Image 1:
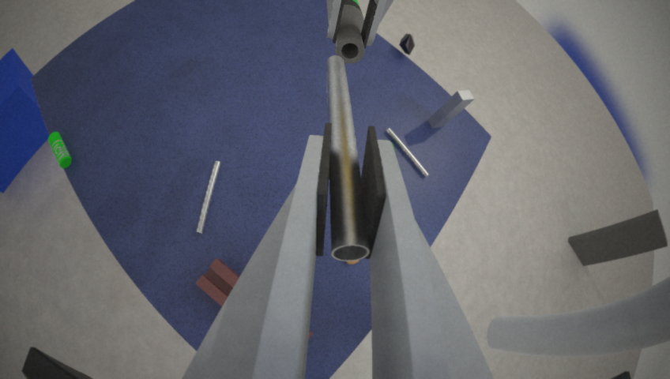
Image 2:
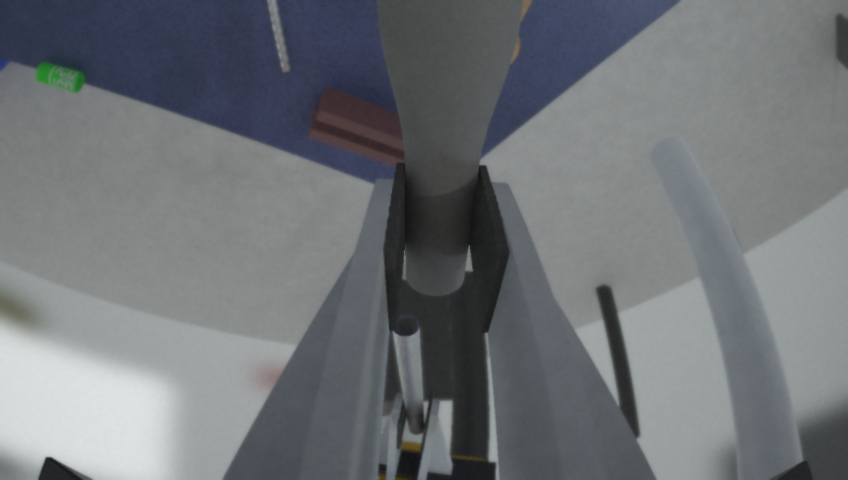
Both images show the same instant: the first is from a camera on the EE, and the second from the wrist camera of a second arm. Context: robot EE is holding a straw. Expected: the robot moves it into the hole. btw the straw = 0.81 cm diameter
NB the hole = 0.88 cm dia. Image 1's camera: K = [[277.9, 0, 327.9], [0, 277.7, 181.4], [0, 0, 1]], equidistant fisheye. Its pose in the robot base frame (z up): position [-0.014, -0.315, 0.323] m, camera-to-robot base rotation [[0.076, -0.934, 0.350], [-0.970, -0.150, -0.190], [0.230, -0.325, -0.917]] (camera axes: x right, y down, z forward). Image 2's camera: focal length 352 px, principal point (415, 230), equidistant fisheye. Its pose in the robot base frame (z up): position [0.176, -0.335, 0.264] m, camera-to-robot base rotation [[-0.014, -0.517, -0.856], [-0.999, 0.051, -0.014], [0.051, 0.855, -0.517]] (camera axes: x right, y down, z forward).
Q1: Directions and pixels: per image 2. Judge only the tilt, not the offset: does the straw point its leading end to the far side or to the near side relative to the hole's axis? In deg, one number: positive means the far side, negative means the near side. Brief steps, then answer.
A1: Leading end at (405, 325)
50 mm back along its center line: (413, 396)
If it were straight, that would be at (406, 399)
The difference has a component of 2.8 px to the far side
At about 2.15 px/mm, that's 2.8 / 2.15 = 1.3 mm
Its back end leans asin(1.3 / 50) = 1° that way, so its leading end points to the near side
Answer: -1
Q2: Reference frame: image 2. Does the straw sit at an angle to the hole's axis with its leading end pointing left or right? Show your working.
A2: Leading end at (405, 325)
50 mm back along its center line: (413, 396)
If it were straight, that would be at (406, 399)
The difference has a component of 6.7 px right
At about 2.48 px/mm, that's 6.7 / 2.48 = 2.7 mm
Its back end leans asin(2.7 / 50) = 3° that way, so its leading end points left
Answer: Left
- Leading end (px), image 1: (335, 63)
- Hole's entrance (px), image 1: (350, 50)
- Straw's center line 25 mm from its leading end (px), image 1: (337, 91)
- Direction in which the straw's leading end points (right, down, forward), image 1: [-0.02, -0.76, 0.65]
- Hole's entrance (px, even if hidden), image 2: (434, 275)
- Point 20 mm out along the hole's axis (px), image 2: (431, 324)
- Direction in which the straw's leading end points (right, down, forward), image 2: [-0.04, -0.79, -0.62]
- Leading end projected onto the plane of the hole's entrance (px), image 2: (405, 274)
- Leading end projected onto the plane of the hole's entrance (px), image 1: (335, 48)
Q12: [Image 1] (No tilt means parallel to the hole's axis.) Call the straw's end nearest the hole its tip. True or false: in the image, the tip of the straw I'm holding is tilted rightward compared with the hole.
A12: False
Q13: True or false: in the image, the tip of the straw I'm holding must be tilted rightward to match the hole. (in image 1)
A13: True
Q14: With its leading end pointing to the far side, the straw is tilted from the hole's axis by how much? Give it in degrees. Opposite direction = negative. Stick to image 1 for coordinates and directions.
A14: -2
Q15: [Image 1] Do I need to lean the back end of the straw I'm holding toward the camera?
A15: Yes.
